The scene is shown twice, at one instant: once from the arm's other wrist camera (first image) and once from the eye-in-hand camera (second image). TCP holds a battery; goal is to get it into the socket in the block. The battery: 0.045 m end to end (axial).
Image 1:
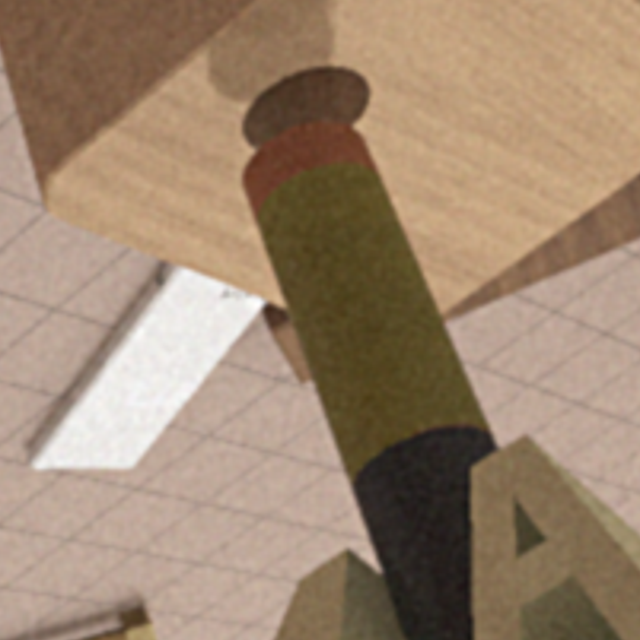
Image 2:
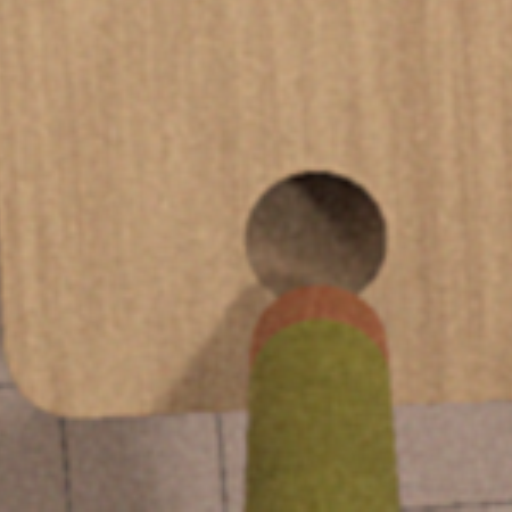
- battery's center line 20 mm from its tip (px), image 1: (386, 371)
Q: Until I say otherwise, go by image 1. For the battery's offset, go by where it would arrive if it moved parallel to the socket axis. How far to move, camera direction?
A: 4 mm away from the camera.
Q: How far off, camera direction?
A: 4 mm too close to the camera.
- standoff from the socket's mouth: 7 mm
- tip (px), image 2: (319, 346)
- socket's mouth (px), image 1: (306, 111)
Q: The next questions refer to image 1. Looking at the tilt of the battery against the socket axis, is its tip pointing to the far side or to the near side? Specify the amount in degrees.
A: 2° to the far side
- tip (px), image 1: (303, 162)
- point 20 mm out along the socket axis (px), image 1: (391, 305)
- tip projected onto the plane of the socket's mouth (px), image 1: (274, 94)
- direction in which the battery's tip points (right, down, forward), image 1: [-0.26, -0.69, 0.68]
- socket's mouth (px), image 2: (316, 239)
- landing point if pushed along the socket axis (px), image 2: (318, 293)
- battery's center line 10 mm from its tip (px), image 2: (320, 433)
